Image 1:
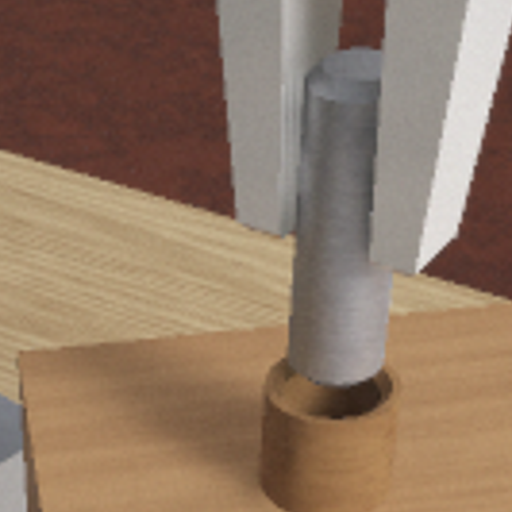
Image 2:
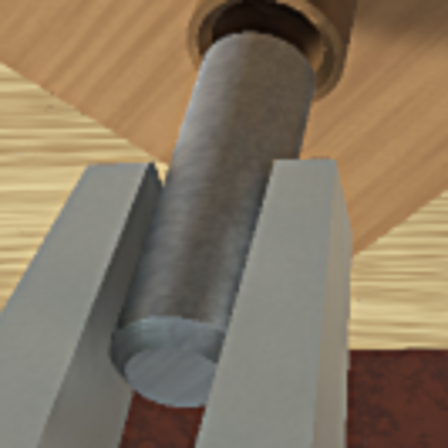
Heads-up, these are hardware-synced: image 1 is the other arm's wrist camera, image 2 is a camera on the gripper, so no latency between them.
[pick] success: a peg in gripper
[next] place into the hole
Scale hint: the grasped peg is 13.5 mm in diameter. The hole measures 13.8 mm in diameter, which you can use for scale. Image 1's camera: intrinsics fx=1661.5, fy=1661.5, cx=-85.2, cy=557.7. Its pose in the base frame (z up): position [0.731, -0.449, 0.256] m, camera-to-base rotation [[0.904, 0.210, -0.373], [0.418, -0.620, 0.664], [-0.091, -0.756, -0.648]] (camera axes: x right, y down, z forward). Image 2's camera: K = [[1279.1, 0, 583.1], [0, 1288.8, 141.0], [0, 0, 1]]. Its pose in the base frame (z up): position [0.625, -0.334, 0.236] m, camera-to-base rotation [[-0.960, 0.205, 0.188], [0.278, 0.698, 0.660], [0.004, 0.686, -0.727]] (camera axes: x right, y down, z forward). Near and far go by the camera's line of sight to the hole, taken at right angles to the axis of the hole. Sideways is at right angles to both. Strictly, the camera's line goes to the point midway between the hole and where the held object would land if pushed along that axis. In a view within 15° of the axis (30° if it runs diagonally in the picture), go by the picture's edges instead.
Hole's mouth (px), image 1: (332, 384)
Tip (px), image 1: (334, 368)
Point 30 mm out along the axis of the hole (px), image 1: (348, 199)
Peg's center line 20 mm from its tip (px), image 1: (344, 246)
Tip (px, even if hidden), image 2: (262, 66)
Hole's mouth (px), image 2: (266, 51)
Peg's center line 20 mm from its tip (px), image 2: (229, 183)
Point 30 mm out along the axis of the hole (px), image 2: (216, 231)
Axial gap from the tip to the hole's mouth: 2.8 mm
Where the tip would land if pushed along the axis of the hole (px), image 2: (266, 51)
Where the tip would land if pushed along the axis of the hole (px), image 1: (332, 384)
